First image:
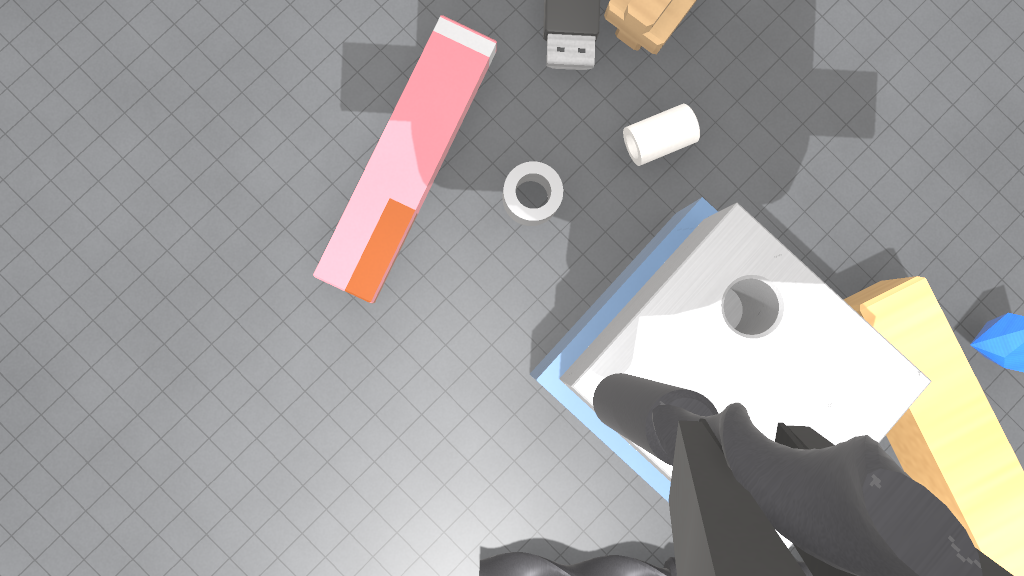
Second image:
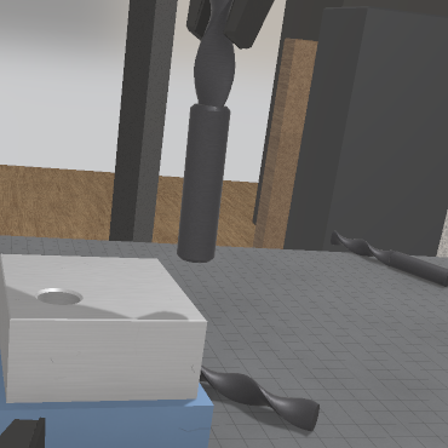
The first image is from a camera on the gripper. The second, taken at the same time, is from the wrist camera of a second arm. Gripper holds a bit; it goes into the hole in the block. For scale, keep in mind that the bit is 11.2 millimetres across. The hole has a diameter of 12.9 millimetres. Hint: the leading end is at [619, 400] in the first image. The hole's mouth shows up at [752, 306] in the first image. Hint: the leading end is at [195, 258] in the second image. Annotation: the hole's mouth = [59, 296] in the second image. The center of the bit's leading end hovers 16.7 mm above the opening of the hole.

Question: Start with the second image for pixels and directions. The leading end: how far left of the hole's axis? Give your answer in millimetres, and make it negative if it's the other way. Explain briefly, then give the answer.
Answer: Leading end at [195, 258], hole at [59, 296]
Gap along the axis ≈ 16.7 mm
Pushed straight in, it lands at [188, 311]
Its miss has a component of 130.3 px right
Scale that way ≈ 3.33 px/mm
Offset = 130.3 / 3.33 = 39.1 mm
Answer: -39.1

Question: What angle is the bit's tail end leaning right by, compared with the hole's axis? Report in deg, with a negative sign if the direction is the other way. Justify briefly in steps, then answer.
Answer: Leading end at [195, 258]
50 mm back along its center line: [213, 81]
If it were straight, that would be at [217, 81]
The difference has a component of 4.4 px left
At about 3.69 px/mm, that's 4.4 / 3.69 = 1.2 mm
Its tail end leans asin(1.2 / 50) = 1° that way, so its leading end points right
Answer: -1

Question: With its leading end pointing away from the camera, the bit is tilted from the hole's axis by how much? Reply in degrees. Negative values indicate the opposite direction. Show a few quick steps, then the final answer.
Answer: If it were straight, the bit would be seen about 74° from end-on
It's seen about 75° from end-on
Its tail end leans 75 - 74 = 1° away from the camera, so its leading end points toward the camera
Answer: -1

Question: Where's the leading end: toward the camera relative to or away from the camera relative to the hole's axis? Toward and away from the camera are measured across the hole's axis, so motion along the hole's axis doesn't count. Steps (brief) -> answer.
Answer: The second image: leading end at [195, 258], hole at [59, 296]
The first image: leading end at [619, 400], hole at [752, 306]
Let g be the gap along the axis, d the offset away from the second image's camera, and s the offset to the right in the second image
s ≈ 39.1 mm
In the second image it looks 13.5 mm out along the axis: 0.94 g + 0.34 d - 0.03 s = 13.5
In the first image it looks 16.3 mm across the axis (down is positive): 0.88 d + 0.48 s = 16.3
Solving: g = 16.6 mm, d = -2.8 mm
Answer: toward
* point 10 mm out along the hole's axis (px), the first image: [769, 304]
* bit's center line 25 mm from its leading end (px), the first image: [651, 414]
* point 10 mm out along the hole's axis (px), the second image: [61, 264]
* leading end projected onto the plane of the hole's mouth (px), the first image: [605, 393]
